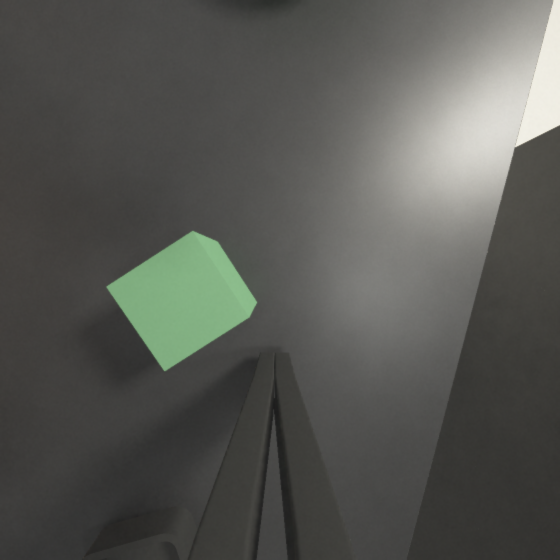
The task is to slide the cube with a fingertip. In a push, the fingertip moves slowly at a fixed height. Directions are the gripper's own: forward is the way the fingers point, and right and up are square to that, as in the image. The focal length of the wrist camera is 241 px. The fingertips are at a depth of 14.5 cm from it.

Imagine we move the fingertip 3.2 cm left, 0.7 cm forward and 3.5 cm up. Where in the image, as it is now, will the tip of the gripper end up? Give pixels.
[220, 311]

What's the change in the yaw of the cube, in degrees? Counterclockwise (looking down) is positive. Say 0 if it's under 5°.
0
